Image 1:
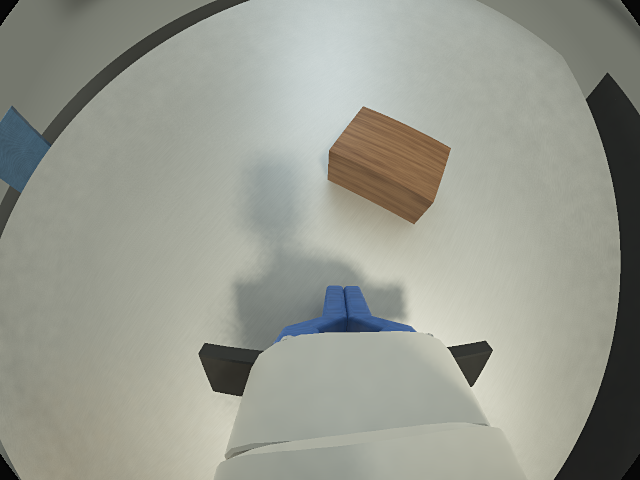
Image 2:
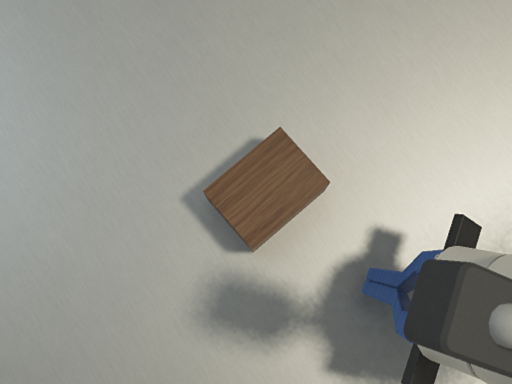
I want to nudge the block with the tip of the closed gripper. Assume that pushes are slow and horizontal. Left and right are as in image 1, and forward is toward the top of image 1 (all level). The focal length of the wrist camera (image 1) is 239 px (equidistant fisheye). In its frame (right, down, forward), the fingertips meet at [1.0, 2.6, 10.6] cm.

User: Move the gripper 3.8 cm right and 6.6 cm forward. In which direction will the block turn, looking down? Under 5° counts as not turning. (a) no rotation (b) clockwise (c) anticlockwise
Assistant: c

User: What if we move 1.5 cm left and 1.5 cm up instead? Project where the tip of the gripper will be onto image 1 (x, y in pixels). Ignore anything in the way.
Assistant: [308, 294]
